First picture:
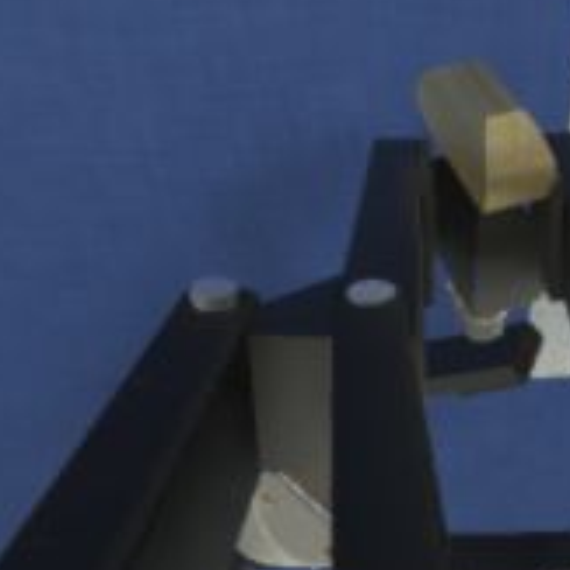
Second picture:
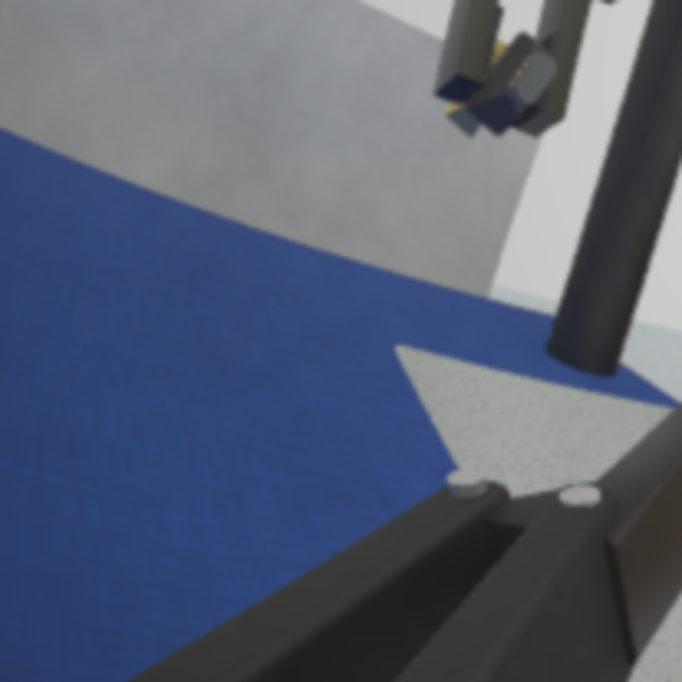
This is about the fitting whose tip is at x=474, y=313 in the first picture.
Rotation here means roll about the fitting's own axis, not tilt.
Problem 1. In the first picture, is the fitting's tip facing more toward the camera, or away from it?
Away

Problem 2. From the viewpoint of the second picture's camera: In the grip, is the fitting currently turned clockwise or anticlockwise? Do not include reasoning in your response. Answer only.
Clockwise

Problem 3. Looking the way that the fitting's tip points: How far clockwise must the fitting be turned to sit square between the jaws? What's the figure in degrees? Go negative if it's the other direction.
18

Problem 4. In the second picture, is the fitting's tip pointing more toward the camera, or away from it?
Toward

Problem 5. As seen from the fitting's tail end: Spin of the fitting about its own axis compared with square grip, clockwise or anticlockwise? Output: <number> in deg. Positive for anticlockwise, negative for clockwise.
18

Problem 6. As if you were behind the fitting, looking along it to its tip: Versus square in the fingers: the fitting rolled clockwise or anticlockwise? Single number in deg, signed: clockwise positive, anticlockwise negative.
-18
